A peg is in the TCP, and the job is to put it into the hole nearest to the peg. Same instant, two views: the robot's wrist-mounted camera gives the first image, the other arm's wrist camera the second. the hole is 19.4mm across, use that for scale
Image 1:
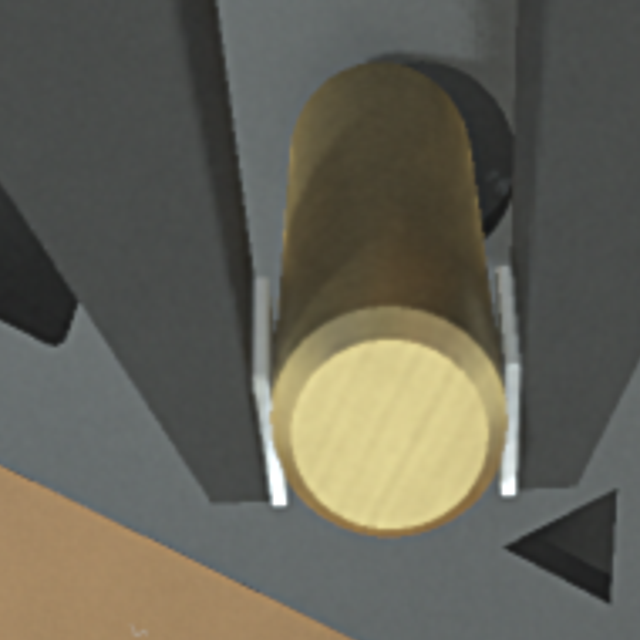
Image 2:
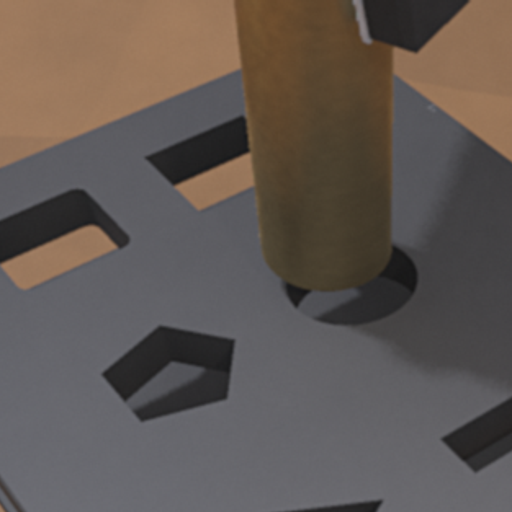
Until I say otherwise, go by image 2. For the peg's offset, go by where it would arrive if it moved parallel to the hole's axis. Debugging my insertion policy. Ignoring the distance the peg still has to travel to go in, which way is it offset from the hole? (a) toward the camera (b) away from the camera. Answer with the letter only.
b
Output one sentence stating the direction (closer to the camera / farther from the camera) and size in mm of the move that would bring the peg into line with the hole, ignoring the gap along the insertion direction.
Move it 3.6 mm closer to the camera.
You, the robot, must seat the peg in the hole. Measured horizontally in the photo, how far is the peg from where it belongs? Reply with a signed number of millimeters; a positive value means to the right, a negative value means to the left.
-3.0 mm
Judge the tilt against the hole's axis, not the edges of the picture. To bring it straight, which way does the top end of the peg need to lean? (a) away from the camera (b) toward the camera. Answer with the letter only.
a
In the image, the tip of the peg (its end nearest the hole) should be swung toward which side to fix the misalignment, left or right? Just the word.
right
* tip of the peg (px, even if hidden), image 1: (380, 159)
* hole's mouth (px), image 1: (425, 166)
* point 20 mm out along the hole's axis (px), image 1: (408, 242)
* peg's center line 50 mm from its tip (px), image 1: (387, 381)
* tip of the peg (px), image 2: (327, 254)
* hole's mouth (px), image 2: (352, 280)
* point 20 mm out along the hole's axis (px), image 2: (333, 161)
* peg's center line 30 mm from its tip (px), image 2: (318, 68)
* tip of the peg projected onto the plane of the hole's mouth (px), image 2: (329, 267)
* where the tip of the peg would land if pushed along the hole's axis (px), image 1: (382, 151)
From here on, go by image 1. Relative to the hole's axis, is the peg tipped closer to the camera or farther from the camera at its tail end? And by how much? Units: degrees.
closer, 1.9 deg
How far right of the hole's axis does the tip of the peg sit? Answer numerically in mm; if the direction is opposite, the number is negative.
-4.7
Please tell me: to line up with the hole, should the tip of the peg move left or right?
right
